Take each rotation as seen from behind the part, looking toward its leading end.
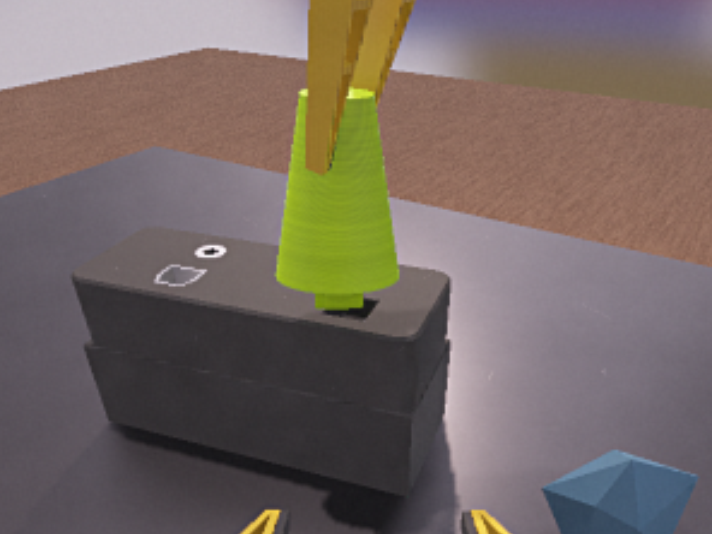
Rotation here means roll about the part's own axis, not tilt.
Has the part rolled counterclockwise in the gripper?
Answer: yes
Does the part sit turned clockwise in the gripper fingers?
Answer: no
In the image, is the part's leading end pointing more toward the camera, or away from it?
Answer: away
